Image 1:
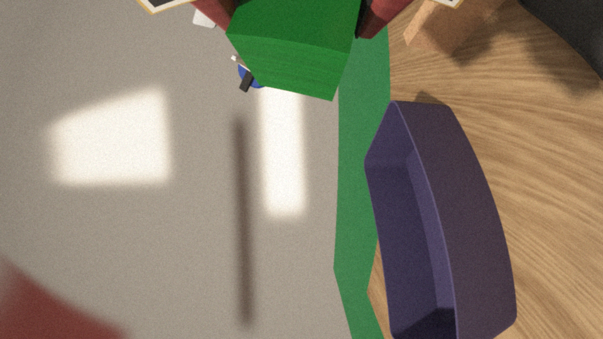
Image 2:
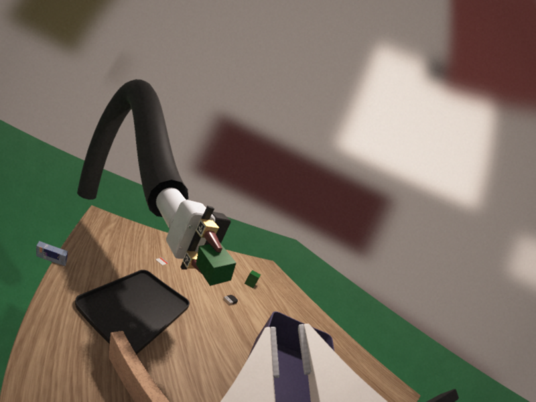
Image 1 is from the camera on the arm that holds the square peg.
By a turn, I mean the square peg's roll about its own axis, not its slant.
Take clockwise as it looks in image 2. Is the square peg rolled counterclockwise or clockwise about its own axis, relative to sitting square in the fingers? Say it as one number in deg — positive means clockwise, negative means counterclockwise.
-15.2
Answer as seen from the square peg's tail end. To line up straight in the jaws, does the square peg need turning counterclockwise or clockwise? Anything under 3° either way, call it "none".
Counterclockwise
